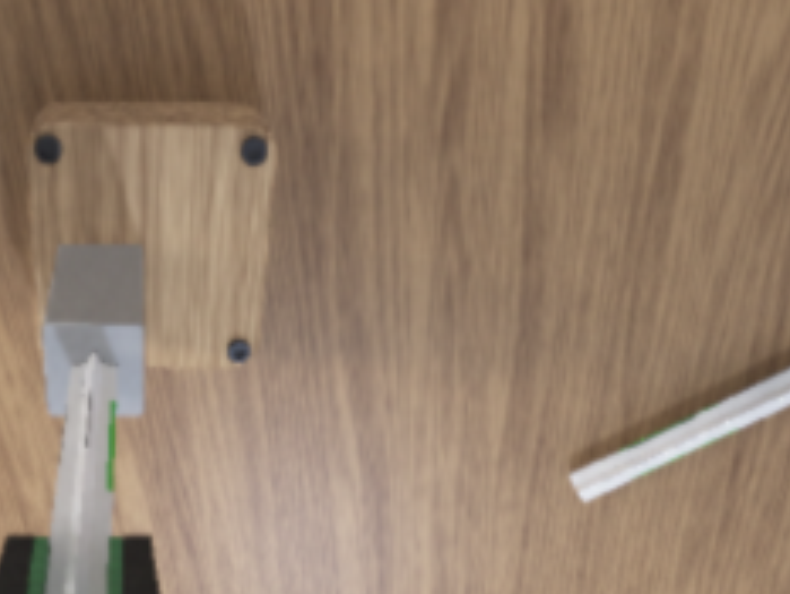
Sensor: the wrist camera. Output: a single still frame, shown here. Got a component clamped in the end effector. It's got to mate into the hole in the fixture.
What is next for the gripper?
It's lined up and straight, so guide it straight in.
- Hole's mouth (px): (94, 372)
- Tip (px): (94, 372)
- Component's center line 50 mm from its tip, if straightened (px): (83, 509)
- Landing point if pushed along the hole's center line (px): (94, 371)
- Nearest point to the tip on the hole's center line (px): (94, 372)
